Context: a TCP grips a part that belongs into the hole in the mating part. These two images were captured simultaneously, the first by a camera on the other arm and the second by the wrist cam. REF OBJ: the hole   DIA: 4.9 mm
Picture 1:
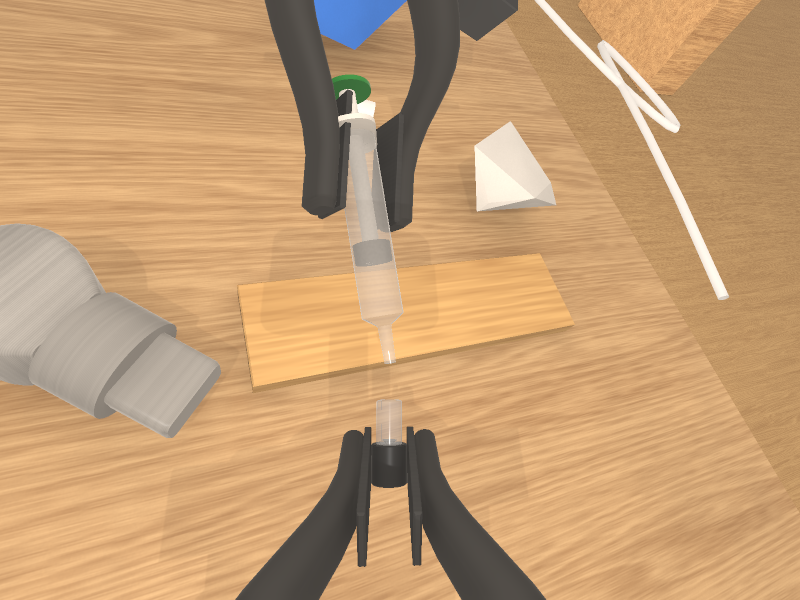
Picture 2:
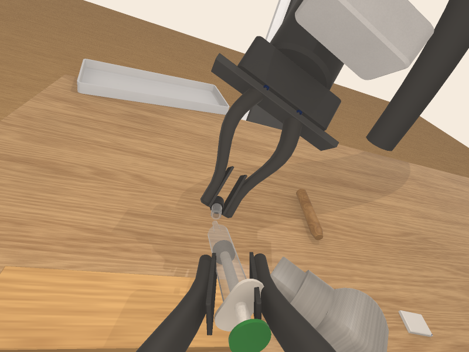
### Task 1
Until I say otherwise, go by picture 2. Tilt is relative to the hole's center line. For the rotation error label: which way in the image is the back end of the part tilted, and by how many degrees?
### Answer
Right, 11°

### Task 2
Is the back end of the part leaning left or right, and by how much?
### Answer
Right, 11°

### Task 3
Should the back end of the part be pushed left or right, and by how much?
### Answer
Left, 11°

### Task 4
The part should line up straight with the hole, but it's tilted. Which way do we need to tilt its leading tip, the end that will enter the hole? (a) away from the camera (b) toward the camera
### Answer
b

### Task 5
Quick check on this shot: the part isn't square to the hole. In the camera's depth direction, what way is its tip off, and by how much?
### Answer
Away from the camera, 2°

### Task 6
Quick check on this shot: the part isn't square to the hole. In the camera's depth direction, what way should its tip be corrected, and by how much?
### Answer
Toward the camera, 2°
